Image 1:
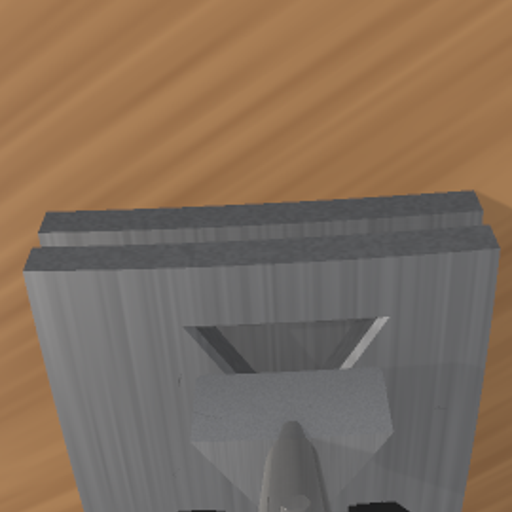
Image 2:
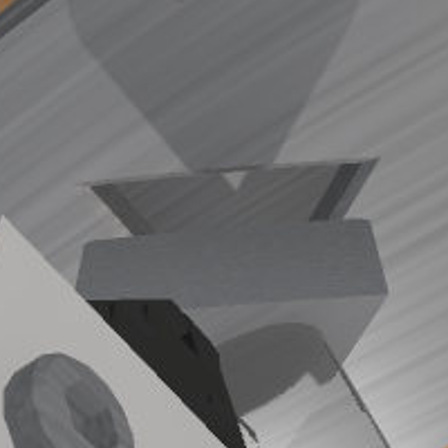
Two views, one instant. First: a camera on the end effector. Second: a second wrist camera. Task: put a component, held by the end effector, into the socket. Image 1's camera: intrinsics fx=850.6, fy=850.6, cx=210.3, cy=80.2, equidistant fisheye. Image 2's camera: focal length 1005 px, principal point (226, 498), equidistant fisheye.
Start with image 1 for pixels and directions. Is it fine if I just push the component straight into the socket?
Yes. It's lined up and straight, so guide it straight in.
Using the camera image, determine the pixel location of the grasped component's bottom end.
(290, 407)
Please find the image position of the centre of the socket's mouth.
(288, 366)
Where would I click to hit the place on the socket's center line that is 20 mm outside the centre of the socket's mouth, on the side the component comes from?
(292, 463)
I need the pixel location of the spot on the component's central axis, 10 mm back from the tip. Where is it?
(292, 457)
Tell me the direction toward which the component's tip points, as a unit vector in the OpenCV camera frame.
[0.04, -0.38, 0.92]
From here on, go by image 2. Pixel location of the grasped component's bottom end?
(233, 292)
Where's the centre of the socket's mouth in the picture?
(231, 244)
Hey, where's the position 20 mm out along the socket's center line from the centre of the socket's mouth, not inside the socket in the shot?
(235, 361)
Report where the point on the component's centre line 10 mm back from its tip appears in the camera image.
(235, 354)
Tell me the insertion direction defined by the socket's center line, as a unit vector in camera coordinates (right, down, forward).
[-0.01, -0.70, 0.71]
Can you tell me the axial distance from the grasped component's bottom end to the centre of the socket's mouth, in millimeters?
9.0
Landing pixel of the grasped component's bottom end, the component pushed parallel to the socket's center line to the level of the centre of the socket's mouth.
(231, 244)
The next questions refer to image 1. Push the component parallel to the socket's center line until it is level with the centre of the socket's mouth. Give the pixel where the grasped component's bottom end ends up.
(288, 366)
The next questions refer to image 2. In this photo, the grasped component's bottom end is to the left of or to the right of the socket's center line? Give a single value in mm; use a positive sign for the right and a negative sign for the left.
0.0
